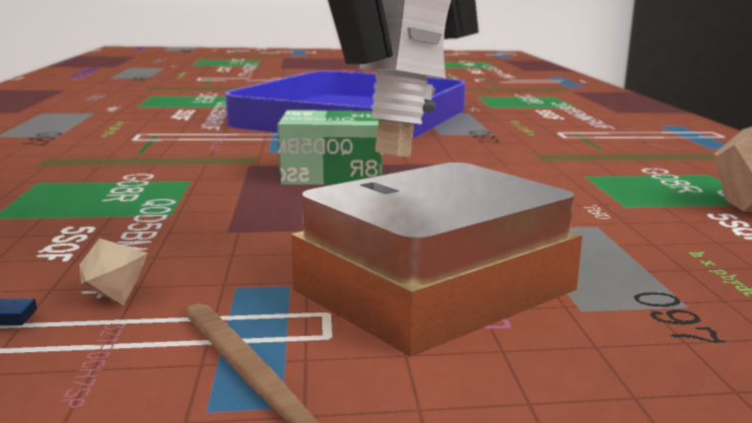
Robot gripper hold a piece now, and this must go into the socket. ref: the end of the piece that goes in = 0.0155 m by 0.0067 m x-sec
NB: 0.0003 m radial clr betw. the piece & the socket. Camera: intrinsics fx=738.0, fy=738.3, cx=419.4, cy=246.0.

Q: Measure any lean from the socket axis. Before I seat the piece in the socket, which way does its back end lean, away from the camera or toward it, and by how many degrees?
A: Away from the camera, by 10 degrees.

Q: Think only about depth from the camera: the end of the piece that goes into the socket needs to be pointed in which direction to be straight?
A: Away from the camera

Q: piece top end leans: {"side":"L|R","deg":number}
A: {"side":"R","deg":6}

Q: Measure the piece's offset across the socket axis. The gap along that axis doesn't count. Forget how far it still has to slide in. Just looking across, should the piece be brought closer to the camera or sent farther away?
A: closer

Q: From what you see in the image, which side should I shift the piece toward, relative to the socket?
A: The left

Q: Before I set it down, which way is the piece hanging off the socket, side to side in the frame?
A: Right
